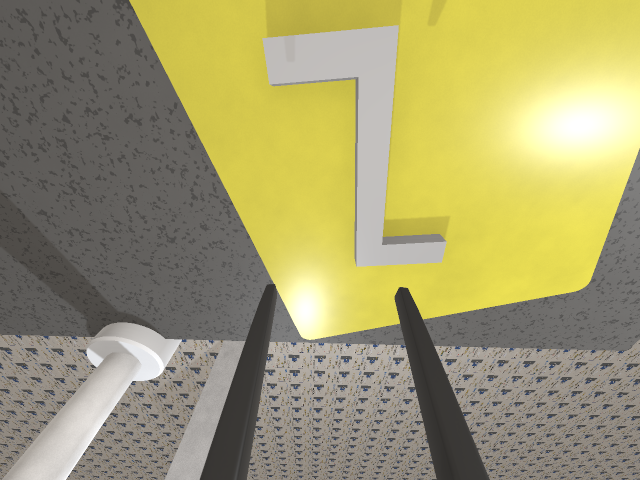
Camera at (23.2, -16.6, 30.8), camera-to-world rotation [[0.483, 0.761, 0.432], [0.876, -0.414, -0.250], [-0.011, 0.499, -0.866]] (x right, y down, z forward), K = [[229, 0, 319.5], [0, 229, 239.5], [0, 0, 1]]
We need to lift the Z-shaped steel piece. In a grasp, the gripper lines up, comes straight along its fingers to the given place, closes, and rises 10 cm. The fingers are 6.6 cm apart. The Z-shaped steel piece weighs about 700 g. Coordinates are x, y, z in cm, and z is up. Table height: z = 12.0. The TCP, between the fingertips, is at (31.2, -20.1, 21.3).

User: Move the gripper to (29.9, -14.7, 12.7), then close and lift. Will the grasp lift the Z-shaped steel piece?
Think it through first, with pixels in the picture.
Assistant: Open fingertips: (343, 178) and (426, 180)
Their height above the table: 0.7 cm
Way in: clear.
The fingers overlap it by 0.9 cm from their tips.
Width at the pads: 2.2 cm
Once gripped, the pads press on it about 5° from head-on.
Weight: about 700 g
Center of mass: (370, 173)
The pads can hold that.
Answer: Yes

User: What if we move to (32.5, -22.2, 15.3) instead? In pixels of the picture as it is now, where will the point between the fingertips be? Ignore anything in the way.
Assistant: (316, 259)

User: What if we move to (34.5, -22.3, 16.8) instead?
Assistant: (327, 289)
